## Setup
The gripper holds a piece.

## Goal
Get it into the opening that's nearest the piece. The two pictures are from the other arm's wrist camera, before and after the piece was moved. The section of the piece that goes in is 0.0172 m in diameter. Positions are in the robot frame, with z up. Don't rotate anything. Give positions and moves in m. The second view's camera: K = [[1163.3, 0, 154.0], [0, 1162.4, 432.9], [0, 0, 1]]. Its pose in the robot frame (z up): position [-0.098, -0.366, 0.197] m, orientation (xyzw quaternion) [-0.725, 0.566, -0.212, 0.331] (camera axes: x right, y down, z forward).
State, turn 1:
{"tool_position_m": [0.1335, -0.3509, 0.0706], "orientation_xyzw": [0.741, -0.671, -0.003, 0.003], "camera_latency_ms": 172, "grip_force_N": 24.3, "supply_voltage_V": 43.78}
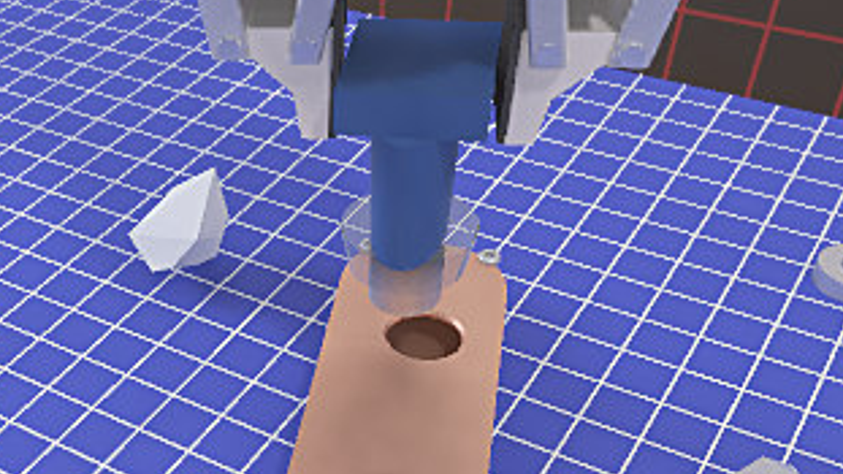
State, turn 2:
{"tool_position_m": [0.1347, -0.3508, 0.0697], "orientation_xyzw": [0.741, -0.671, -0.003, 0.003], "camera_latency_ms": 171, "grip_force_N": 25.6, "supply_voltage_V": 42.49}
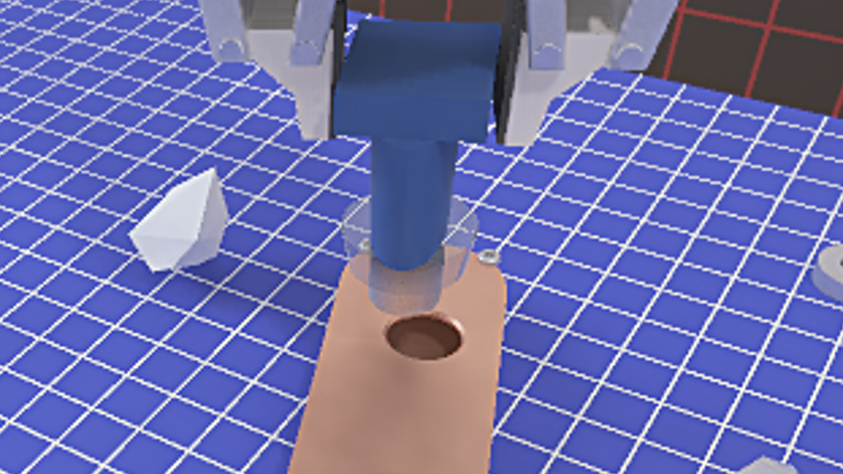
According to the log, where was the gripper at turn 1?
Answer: [0.1335, -0.3509, 0.0706]

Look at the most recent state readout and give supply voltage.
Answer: 42.49 V
